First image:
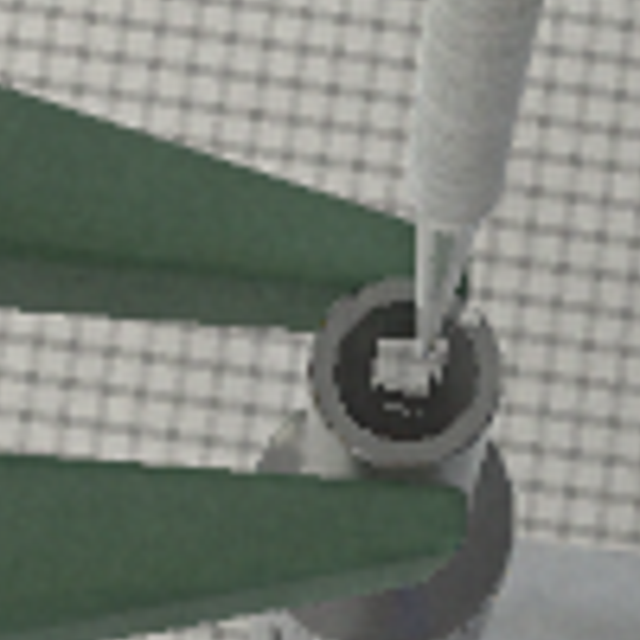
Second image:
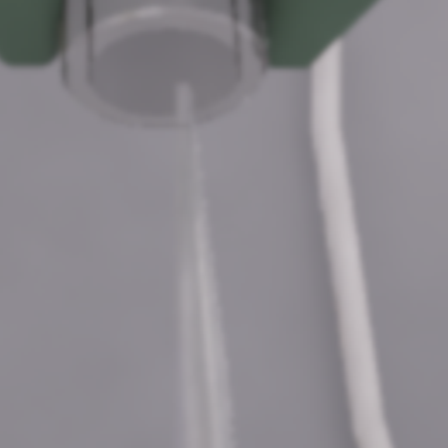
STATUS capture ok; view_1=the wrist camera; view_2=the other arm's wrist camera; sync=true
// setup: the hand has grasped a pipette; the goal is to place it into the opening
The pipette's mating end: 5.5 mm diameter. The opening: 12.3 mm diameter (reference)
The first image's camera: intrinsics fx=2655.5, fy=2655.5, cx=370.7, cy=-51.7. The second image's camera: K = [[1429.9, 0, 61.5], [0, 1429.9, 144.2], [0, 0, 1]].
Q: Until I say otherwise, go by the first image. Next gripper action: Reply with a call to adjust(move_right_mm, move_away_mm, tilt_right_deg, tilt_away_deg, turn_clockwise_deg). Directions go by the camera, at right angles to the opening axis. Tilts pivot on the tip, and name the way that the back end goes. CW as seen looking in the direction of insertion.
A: adjust(-1.3, -1.8, 0, 0, 0)
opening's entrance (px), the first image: [406, 370]
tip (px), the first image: [425, 352]
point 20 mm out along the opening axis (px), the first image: [418, 300]
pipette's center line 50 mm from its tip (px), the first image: [460, 145]
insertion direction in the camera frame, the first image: [-0.04, 0.42, 0.91]
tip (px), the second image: [182, 87]
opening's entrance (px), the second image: [164, 74]
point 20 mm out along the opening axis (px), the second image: [176, 299]
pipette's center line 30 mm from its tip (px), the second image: [204, 439]
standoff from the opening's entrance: 0 mm
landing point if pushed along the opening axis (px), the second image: [182, 85]
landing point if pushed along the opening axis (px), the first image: [424, 352]
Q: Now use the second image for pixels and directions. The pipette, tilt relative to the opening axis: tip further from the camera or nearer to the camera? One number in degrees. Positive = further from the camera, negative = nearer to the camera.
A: 0
